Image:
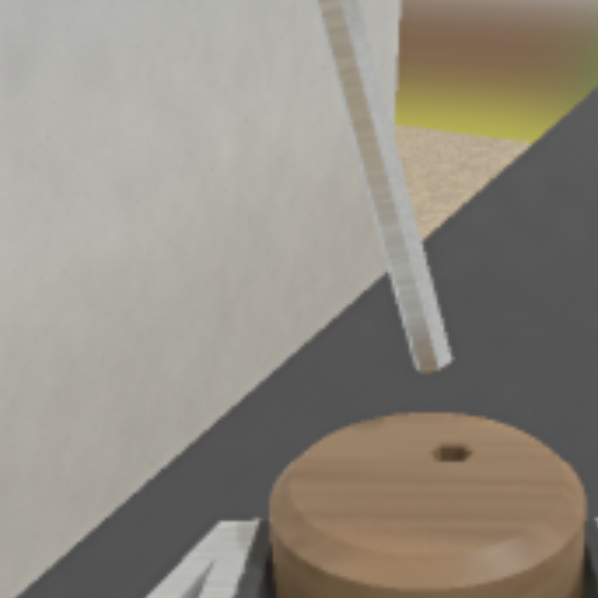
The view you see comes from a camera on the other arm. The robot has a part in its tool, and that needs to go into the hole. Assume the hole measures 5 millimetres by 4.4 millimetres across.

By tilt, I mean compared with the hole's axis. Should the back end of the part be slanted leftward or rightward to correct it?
It should be slanted rightward.
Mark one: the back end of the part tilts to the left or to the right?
left
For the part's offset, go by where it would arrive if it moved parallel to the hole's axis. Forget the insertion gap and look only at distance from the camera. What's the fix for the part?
Move it toward the camera.
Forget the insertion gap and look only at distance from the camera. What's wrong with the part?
Too far from the camera.
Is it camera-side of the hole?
No.
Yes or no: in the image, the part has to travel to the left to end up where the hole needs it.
No
